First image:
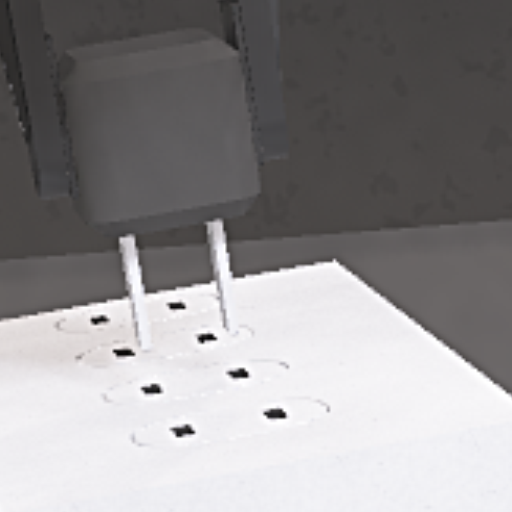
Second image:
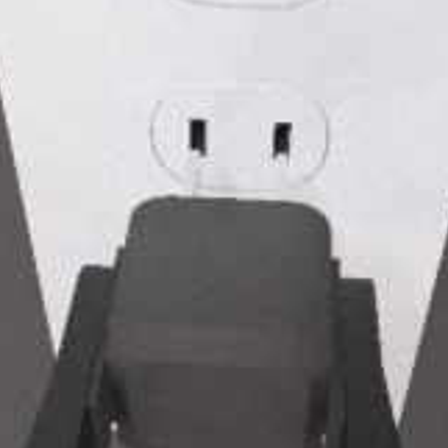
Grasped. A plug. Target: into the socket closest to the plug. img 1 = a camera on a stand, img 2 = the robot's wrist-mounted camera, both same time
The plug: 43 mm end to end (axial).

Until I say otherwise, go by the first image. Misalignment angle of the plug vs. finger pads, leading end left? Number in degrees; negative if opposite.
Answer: 0

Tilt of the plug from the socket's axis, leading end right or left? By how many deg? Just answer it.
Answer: 0°

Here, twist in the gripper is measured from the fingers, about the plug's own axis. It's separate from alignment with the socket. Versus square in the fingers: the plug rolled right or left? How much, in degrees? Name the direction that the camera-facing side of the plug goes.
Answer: 0°

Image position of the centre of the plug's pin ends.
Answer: (188, 340)

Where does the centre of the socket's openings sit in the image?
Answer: (195, 381)

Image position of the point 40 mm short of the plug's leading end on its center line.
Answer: (143, 66)

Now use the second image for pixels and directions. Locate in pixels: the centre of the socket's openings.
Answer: (239, 139)

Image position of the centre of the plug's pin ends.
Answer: (237, 166)

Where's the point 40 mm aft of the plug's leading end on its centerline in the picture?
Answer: (220, 398)

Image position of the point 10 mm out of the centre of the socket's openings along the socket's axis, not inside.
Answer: (236, 185)

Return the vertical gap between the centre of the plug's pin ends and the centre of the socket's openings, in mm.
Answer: 6.1 mm

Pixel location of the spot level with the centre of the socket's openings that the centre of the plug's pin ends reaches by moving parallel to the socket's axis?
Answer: (239, 139)

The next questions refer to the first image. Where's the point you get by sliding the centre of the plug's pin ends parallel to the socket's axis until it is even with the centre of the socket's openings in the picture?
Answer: (195, 381)

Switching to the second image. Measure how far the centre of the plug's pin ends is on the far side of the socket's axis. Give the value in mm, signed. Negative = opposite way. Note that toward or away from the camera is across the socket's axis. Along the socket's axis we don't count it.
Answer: 0.0
